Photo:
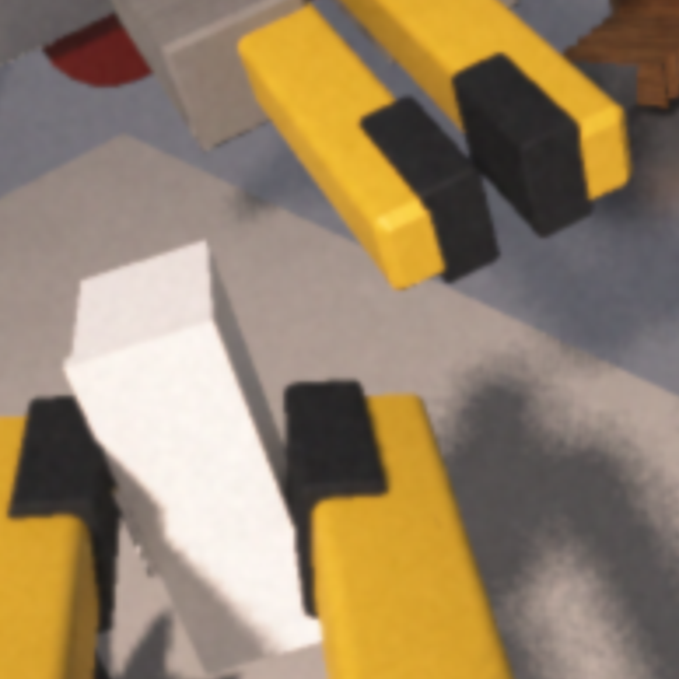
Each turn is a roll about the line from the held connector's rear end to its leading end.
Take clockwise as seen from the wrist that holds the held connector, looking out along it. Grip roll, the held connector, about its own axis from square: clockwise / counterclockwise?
counterclockwise
